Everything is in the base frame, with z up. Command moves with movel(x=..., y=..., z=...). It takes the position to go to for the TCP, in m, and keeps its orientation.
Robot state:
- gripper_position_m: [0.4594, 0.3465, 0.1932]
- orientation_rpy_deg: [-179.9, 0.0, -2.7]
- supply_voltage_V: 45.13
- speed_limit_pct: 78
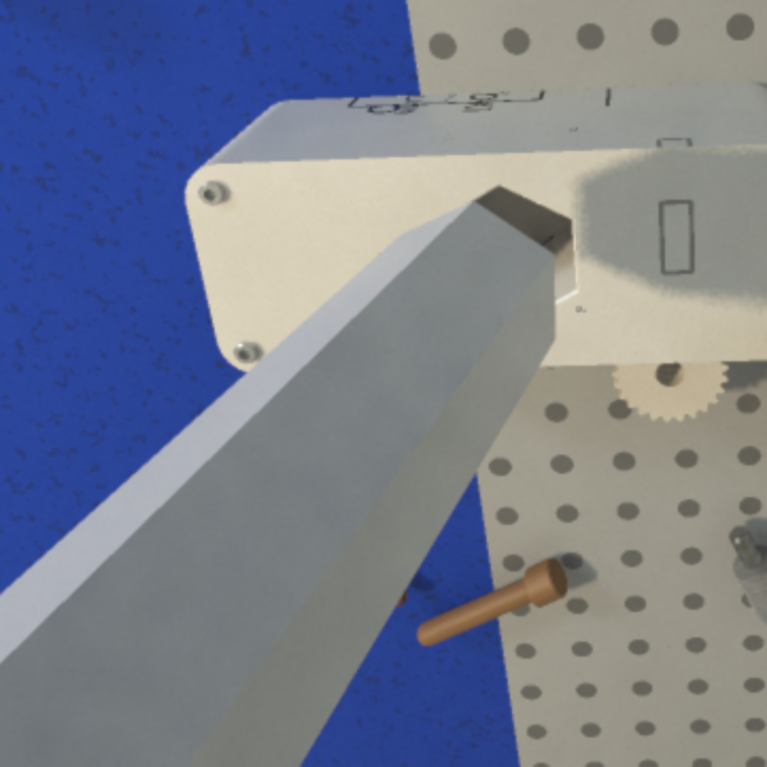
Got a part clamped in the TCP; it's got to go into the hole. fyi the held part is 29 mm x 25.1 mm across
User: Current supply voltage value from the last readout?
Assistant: 45.13 V
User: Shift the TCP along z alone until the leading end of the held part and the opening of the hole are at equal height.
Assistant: movel(x=0.4594, y=0.3465, z=0.1652)
